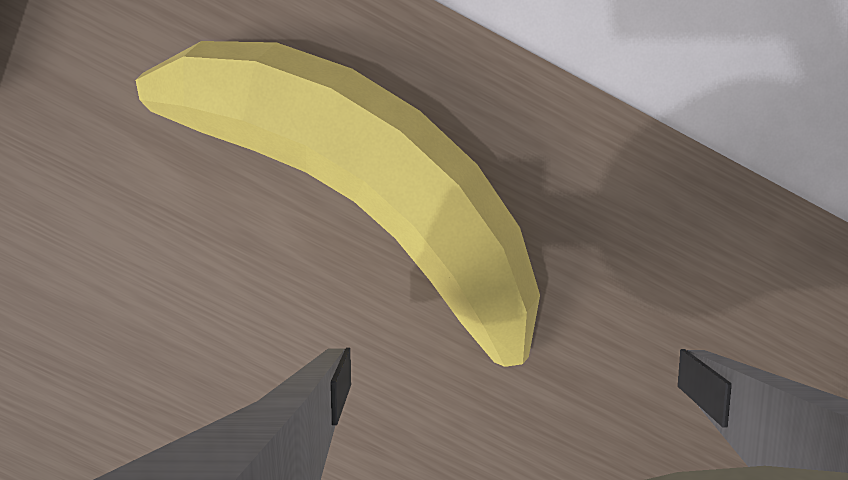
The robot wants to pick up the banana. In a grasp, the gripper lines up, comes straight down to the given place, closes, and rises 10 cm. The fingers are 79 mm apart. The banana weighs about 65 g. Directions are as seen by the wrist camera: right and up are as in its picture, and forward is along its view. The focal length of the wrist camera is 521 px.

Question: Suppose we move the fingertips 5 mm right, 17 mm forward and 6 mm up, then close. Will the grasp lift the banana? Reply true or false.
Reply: false

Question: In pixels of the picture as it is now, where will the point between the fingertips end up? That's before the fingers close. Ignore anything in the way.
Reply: (521, 328)

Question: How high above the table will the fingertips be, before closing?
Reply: 22 mm

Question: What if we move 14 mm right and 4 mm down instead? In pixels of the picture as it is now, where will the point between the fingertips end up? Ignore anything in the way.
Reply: (571, 383)

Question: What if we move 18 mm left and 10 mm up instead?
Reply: (441, 323)

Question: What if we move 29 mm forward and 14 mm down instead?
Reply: (497, 391)
